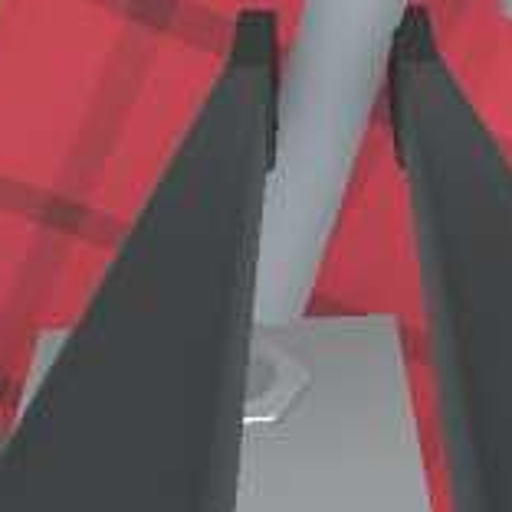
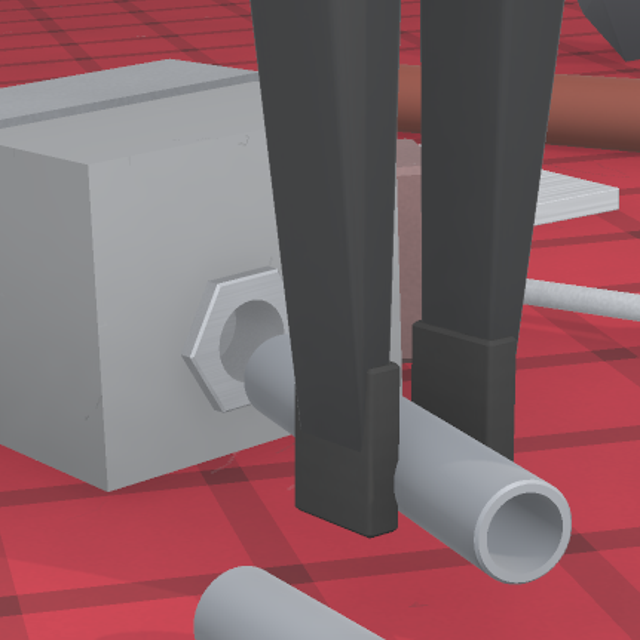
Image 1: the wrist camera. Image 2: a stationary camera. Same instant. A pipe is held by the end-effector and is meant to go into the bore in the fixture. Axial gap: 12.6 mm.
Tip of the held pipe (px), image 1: (263, 299)
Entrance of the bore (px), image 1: (234, 376)
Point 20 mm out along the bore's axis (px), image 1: (225, 261)
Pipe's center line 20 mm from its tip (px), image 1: (300, 180)
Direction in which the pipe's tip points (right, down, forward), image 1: [-0.26, 0.85, 0.46]
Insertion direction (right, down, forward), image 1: [0.04, 0.88, 0.48]
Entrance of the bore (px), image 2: (252, 341)
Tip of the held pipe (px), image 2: (284, 376)
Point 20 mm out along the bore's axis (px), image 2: (346, 370)
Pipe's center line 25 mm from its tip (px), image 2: (364, 428)
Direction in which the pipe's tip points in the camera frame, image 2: [-0.29, -0.19, 0.94]
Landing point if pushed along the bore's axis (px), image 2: (226, 357)
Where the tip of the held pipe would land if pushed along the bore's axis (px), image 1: (268, 369)
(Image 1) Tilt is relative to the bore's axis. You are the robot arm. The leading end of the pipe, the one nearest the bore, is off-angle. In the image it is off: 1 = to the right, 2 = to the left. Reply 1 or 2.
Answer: 2
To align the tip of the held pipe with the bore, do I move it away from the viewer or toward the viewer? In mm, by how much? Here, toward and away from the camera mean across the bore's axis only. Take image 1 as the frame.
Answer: 1.1 mm toward
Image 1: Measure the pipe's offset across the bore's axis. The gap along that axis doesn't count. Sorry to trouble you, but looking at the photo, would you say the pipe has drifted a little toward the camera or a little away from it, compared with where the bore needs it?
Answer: away
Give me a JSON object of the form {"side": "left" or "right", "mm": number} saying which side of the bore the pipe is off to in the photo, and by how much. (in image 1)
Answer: {"side": "right", "mm": 5.0}
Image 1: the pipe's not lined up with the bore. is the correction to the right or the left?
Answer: to the left
